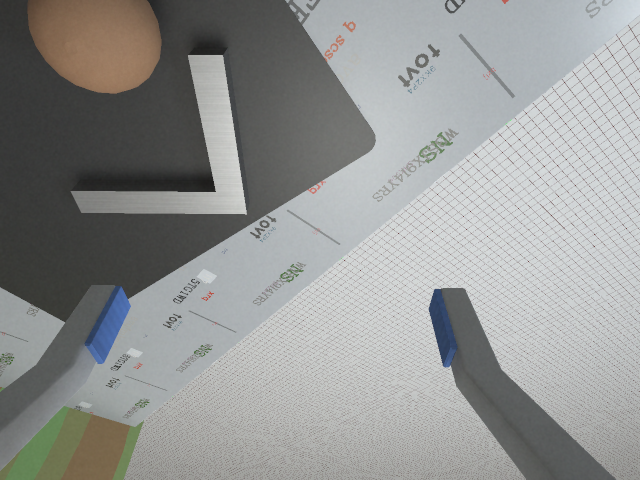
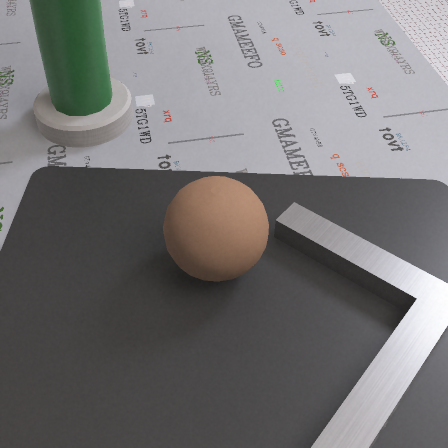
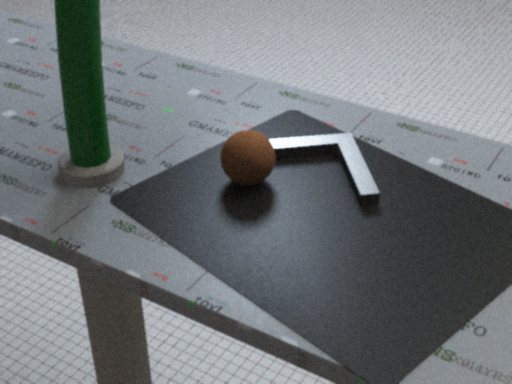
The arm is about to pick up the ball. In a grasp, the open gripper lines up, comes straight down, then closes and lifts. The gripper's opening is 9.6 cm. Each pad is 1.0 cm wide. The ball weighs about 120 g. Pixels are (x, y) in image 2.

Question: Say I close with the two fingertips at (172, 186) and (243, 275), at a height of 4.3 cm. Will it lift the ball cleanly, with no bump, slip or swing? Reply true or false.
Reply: true
